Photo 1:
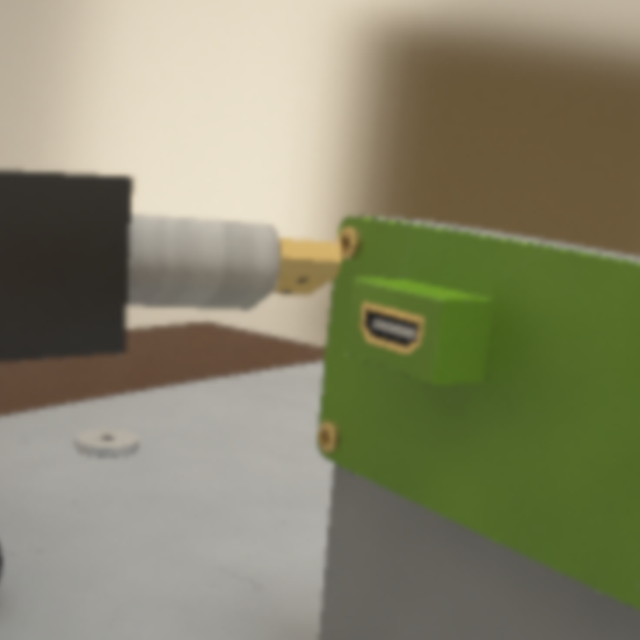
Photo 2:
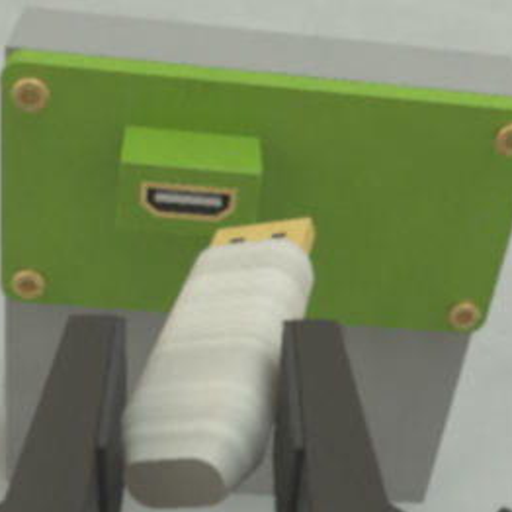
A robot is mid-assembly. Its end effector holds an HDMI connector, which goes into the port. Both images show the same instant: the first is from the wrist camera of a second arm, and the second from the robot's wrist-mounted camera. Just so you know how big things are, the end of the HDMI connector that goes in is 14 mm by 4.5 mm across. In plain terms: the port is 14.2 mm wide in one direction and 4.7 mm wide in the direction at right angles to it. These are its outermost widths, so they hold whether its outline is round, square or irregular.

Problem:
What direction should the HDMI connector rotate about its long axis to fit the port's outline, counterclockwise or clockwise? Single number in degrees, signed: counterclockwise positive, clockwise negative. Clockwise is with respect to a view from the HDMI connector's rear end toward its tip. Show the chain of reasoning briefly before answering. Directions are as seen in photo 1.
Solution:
Across its tip, its midline runs from [321, 257] to [322, 287]
Matched to the port, that would run from [323, 256] to [320, 288]
So it's rolled about 22° counterclockwise
Answer: -22

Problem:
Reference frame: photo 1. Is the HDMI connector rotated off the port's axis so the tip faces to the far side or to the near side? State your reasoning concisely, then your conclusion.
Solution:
Tip at [322, 272]
20 mm back along its center line: [185, 264]
If it were straight, that would be at [197, 270]
The difference has a component of 17.0 px to the far side
At about 3.53 px/mm, that's 17.0 / 3.53 = 4.8 mm
Its rear end leans asin(4.8 / 20) = 14° that way, so its tip points to the near side
Answer: Near side

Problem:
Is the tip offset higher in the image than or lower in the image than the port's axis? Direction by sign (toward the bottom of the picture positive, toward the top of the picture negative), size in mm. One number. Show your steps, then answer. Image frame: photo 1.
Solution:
Tip at [322, 272], port at [390, 328]
Gap along the axis ≈ 23.9 mm
Pushed straight in, it lands at [443, 277]
Its miss has a component of 52.2 px toward the top of the picture
Scale that way ≈ 6.07 px/mm
Offset = 52.2 / 6.07 = 8.6 mm
Answer: -8.6

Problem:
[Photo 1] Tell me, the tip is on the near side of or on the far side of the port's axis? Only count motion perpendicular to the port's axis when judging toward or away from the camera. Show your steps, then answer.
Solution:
Photo 1: tip at [322, 272], port at [390, 328]
Photo 2: tip at [267, 236], port at [188, 202]
Let g be the gap along the axis, d the offset away from photo 1's camera, and s the offset downward in photo 1
s ≈ -8.6 mm
In photo 1 it looks 9.6 mm out along the axis: 0.76 g + 0.65 d + 0.02 s = 9.6
In photo 2 it looks 11.7 mm across the axis (right is positive): -0.99 d + 0.11 s = 11.7
Solving: g = 23.8 mm, d = -12.8 mm
Answer: Near side
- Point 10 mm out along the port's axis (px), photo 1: [343, 329]
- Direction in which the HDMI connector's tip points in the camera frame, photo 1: [0.86, -0.02, 0.51]
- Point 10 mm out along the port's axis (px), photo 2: [186, 235]
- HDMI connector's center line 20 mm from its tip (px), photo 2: [236, 318]
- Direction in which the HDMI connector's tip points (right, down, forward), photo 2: [0.19, -0.43, 0.88]
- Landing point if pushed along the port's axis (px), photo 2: [261, 154]

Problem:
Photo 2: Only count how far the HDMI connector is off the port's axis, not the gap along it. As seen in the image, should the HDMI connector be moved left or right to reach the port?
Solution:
Left

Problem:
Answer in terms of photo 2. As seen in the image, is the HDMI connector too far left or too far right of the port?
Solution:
Too far right
